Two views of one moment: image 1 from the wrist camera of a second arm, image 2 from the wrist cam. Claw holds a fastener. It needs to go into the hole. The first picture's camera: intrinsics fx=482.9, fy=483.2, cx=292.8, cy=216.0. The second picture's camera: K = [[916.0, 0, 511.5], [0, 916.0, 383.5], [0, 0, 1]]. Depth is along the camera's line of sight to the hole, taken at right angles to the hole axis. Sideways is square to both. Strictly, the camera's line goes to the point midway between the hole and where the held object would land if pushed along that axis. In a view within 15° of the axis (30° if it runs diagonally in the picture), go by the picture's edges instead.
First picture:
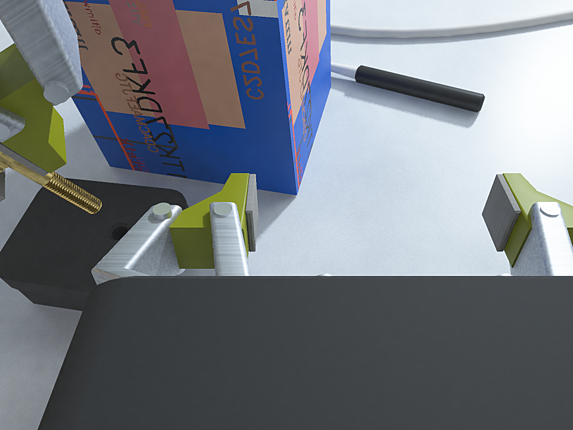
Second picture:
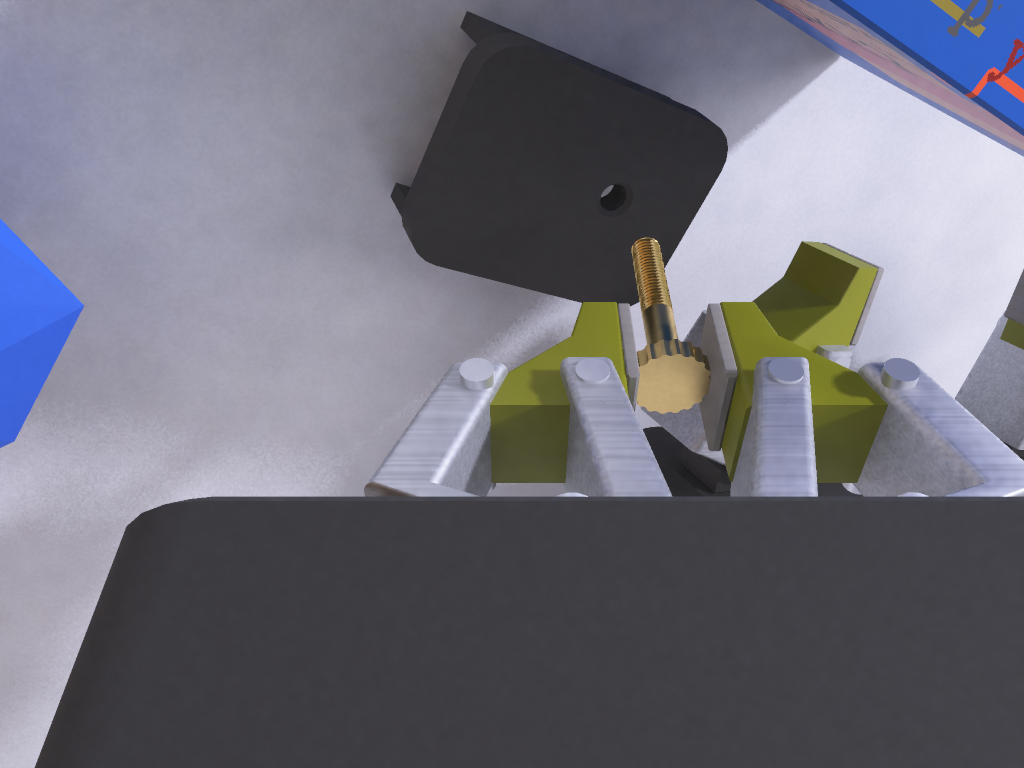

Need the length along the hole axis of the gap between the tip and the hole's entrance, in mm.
15
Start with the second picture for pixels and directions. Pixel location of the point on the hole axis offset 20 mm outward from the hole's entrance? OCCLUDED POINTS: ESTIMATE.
(665, 252)
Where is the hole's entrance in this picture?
(615, 199)
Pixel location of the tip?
(645, 248)
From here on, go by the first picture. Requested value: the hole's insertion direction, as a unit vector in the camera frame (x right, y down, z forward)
[0.07, 0.59, 0.81]
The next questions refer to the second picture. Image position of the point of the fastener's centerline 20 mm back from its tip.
(659, 322)
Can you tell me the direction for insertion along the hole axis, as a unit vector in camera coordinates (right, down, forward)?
[-0.34, -0.59, 0.73]
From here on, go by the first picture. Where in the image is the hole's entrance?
(118, 231)
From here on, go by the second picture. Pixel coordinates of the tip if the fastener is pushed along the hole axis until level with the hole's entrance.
(608, 207)
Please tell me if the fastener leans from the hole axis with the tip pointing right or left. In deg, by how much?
18° right
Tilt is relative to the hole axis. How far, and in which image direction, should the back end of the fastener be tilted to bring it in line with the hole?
18° to the right
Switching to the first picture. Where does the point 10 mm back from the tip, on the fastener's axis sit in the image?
(69, 191)
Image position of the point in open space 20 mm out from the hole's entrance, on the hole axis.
(93, 192)
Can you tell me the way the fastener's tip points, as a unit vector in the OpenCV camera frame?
[0.37, 0.40, 0.84]
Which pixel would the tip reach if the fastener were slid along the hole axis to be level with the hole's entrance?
(114, 236)
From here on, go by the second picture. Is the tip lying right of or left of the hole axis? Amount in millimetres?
2 mm left
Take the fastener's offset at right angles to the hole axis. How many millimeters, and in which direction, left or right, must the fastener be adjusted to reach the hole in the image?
2 mm, right
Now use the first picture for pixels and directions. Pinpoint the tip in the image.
(95, 206)
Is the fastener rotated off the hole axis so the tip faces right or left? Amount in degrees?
20° right
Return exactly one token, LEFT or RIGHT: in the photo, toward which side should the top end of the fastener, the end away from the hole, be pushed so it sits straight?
RIGHT
